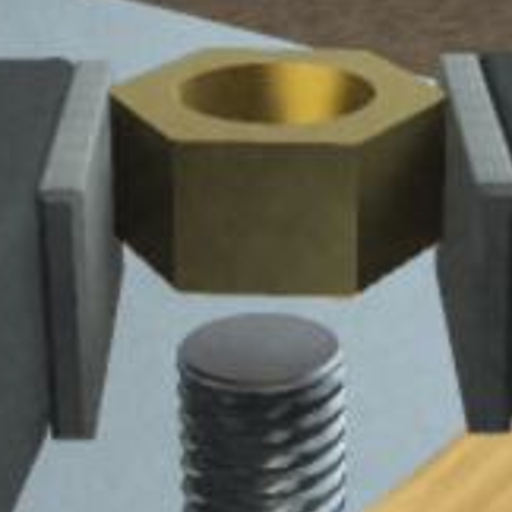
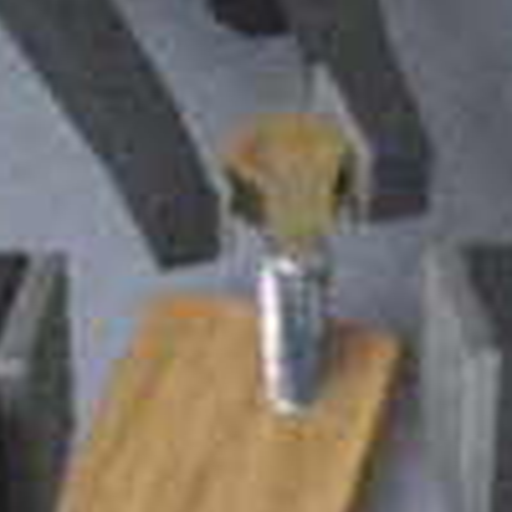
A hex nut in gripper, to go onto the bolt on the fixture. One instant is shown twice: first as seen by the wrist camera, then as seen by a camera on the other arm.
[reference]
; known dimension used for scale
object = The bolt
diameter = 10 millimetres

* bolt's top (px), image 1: (260, 345)
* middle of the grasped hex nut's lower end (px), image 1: (276, 239)
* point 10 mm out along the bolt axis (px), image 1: (257, 183)
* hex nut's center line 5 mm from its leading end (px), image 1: (276, 153)
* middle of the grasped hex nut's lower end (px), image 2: (284, 194)
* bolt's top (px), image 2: (296, 243)
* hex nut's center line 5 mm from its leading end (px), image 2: (284, 168)
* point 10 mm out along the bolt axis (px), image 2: (297, 191)
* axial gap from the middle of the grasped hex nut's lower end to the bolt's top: 8 mm
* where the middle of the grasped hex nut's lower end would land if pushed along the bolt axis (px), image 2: (284, 233)
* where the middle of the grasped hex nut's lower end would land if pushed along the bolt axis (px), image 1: (278, 363)
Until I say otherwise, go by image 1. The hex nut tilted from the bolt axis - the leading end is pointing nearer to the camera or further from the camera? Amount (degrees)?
0°
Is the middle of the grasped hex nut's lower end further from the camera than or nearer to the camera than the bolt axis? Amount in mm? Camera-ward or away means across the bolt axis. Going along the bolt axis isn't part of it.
2 mm nearer
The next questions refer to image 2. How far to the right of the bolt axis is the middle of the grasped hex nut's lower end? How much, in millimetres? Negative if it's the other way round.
-2
